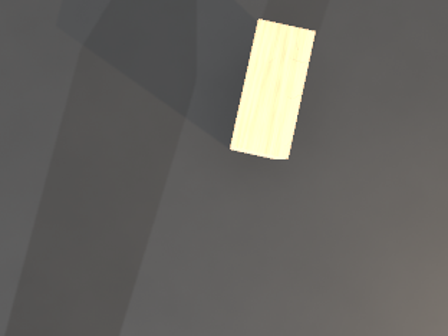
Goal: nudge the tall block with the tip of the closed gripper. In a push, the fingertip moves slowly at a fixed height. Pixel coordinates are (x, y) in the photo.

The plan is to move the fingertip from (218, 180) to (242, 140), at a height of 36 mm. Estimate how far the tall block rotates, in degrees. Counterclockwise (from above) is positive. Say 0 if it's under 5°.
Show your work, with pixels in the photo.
In the photo, it goes mostly up.
The center of mass is at (267, 97).
The push's line passes through the center of mass.
Pushing up, through the center of mass, slides it with almost no turn.
Answer: 0
